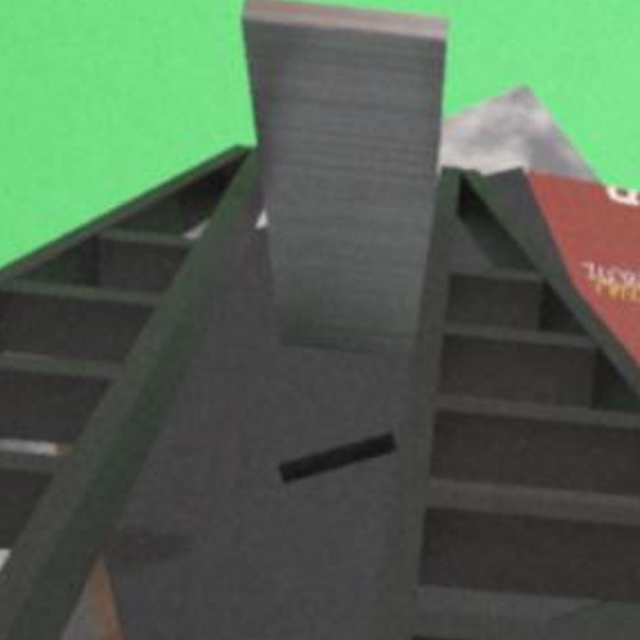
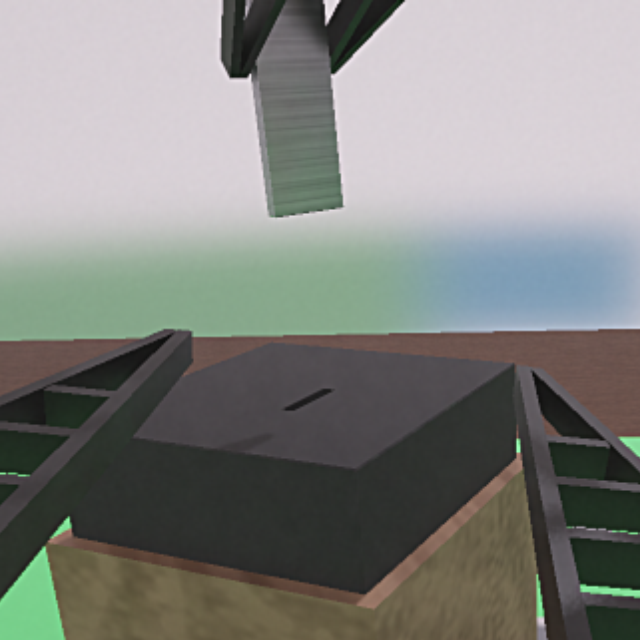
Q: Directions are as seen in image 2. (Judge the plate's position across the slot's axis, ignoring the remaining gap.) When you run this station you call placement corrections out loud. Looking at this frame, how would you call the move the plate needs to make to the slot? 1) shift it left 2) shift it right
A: 1

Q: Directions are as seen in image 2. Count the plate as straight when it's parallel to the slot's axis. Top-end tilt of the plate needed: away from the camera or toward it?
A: The top end needs tilting 2° away from the camera.

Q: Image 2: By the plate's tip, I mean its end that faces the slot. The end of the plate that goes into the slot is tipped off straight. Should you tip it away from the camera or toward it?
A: toward

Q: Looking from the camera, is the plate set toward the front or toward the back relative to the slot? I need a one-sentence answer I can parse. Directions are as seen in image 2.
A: It is set toward the front.
